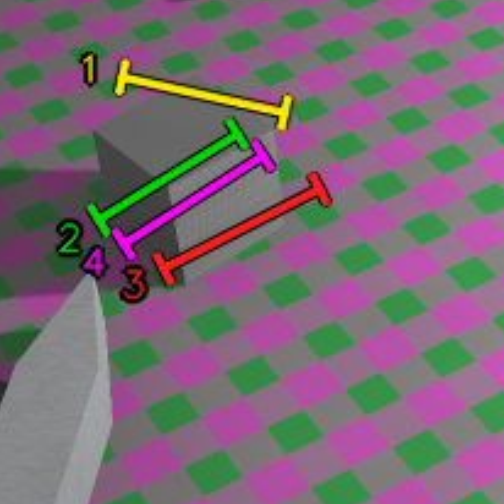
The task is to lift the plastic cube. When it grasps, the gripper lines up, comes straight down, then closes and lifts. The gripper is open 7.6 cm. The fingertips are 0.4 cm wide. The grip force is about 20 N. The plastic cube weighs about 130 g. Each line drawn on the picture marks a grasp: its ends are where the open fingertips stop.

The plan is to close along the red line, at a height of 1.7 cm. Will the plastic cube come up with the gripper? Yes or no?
No
